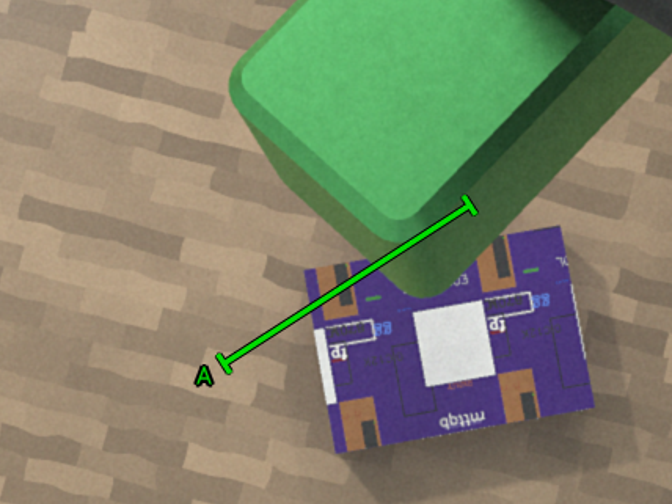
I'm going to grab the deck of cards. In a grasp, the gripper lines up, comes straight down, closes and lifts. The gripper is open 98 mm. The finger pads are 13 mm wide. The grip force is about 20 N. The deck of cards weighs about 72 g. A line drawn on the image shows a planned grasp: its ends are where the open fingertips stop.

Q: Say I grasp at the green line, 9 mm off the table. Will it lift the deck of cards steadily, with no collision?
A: No
